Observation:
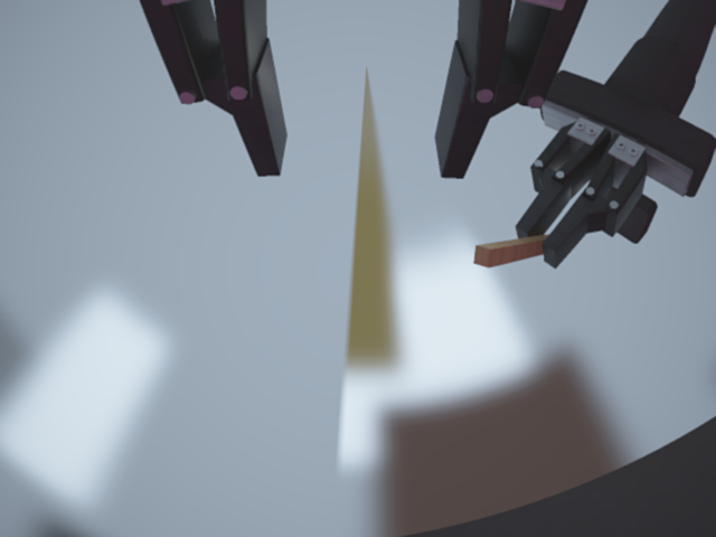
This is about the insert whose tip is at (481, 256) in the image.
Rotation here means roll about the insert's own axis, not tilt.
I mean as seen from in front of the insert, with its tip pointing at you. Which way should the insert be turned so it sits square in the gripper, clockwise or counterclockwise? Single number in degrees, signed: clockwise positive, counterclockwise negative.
19
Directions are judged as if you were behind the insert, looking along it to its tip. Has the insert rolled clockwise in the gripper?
yes
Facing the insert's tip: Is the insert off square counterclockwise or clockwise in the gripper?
counterclockwise
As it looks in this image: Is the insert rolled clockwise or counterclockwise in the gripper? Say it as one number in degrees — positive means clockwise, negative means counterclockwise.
-19
